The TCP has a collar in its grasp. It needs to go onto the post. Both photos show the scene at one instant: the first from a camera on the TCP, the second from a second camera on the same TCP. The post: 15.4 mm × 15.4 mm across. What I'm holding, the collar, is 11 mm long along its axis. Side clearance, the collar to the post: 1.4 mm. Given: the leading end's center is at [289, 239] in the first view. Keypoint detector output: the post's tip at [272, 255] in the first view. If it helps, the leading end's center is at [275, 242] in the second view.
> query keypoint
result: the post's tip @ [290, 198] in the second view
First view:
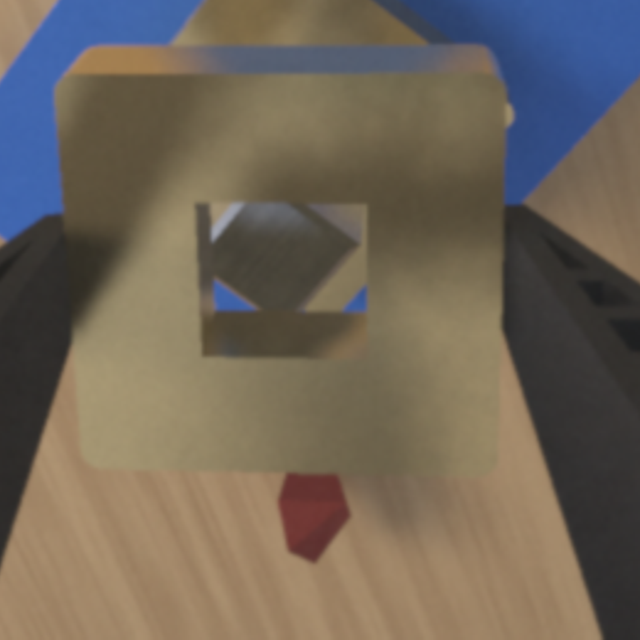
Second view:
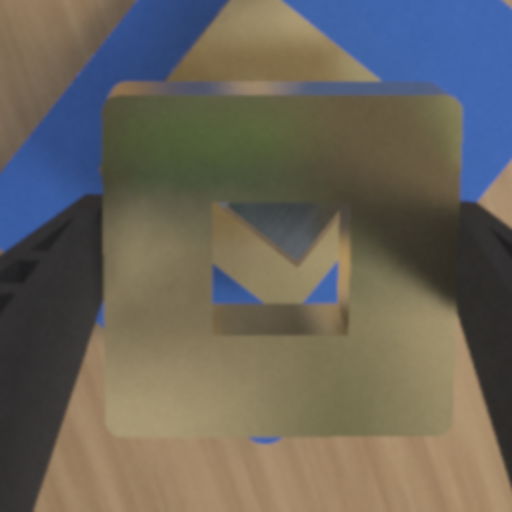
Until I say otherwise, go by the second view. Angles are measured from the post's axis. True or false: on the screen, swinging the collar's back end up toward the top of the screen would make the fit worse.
False

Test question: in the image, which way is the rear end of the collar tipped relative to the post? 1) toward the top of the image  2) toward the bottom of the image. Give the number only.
2

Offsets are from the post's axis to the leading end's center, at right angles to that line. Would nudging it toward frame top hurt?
No

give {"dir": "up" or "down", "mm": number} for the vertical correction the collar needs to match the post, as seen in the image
{"dir": "up", "mm": 5.1}
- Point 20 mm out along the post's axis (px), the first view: [252, 342]
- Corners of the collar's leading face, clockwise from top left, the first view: [77, 45], [497, 43], [489, 422], [103, 414]
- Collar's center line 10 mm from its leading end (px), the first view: [283, 277]
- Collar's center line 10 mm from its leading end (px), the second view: [280, 266]
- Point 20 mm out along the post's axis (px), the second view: [306, 234]
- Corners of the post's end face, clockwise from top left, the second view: [284, 135], [354, 191], [297, 261], [227, 206]
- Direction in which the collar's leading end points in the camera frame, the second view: [-0.01, -0.13, 0.99]
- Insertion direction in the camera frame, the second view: [-0.03, -0.08, 1.00]
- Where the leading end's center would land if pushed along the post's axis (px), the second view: [271, 232]
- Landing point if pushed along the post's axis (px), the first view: [293, 218]
